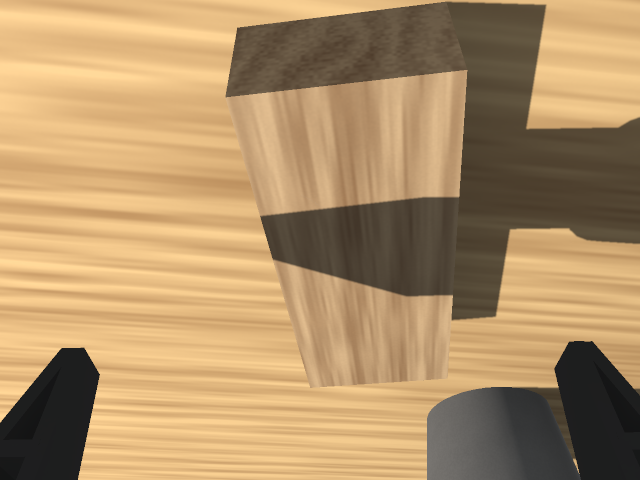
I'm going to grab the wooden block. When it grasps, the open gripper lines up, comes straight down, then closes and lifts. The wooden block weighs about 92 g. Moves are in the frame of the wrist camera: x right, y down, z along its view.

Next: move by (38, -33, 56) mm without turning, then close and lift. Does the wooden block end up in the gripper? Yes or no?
No
